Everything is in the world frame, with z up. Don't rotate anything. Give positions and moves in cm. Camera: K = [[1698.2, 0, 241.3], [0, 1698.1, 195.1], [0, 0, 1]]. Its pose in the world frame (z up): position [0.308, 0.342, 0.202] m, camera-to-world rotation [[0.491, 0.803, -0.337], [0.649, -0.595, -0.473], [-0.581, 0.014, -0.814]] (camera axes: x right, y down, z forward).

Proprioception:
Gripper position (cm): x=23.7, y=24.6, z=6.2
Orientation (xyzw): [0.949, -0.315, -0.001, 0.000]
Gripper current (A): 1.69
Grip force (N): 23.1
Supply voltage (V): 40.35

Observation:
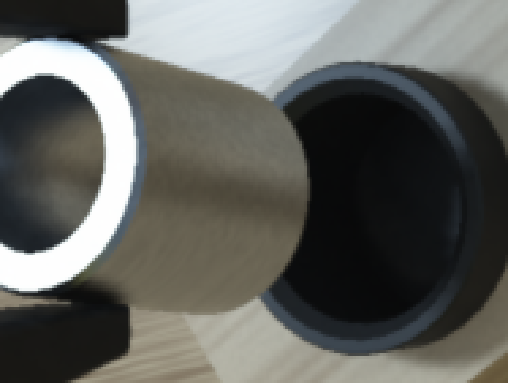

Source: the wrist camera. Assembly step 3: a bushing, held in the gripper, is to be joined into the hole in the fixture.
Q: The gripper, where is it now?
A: x=23.7, y=24.6, z=6.2
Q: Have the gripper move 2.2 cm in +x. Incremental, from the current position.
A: x=2.2, y=0.0, z=0.0
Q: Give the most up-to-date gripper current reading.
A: 1.69 A
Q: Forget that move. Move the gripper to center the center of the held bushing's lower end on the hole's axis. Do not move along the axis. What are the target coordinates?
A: x=23.9, y=24.6, z=6.2
